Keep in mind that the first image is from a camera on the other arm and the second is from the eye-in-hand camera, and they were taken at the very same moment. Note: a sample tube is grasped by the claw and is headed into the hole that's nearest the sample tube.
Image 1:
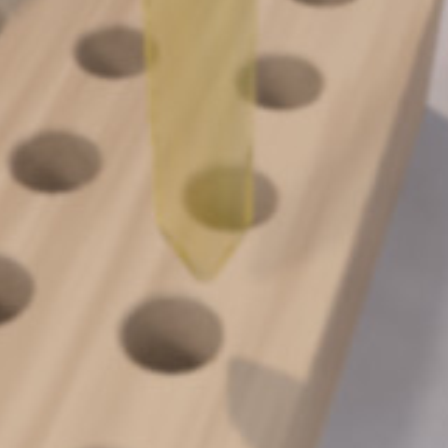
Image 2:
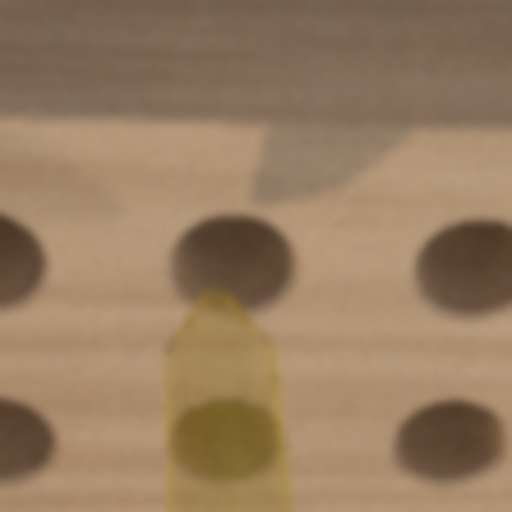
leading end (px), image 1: (205, 274)
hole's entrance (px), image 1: (172, 331)
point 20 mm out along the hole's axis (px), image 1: (168, 219)
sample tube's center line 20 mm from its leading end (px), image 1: (202, 153)
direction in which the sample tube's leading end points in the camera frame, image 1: [0.04, 0.57, 0.82]
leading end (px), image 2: (215, 297)
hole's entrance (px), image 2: (232, 267)
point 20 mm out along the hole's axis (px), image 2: (236, 392)
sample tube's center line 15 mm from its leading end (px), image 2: (222, 397)
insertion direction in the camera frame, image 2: [-0.08, -0.65, 0.76]
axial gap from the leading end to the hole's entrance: 10 mm
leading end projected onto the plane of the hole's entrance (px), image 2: (214, 239)
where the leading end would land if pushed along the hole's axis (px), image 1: (205, 326)
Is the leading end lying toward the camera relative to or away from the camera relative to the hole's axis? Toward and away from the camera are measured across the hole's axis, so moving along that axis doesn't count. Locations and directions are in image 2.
toward
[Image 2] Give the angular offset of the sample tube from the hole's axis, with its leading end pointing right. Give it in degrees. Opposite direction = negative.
-2
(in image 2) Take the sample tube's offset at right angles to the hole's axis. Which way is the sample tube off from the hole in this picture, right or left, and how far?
Left, 2 mm
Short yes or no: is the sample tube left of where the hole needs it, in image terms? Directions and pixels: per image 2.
Yes
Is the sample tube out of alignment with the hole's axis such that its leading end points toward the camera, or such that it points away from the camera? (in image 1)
away
